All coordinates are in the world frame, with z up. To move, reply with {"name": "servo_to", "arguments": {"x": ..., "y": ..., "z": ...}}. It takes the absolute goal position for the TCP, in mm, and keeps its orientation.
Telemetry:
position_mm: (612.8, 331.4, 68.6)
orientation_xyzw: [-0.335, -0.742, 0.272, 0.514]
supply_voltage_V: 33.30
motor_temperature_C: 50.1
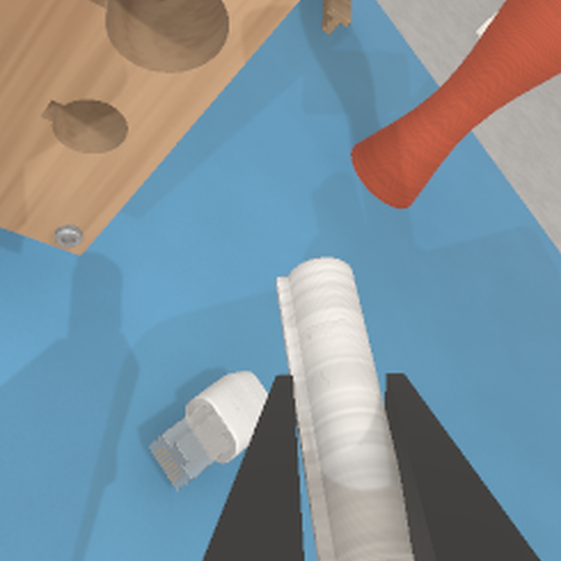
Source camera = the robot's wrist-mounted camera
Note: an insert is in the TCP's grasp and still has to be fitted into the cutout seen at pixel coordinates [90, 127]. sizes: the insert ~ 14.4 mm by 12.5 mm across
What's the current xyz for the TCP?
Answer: (612.8, 331.4, 68.6)
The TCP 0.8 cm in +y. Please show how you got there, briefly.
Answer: Now at (612.8, 331.4, 68.6)
Move by (0.0, 8.0, 0.0)
x: 612.8 + 0.0 = 612.8
y: 331.4 + 8.0 = 339.4
z: 68.6 + 0.0 = 68.6
=> {"name": "servo_to", "arguments": {"x": 612.8, "y": 339.4, "z": 68.6}}
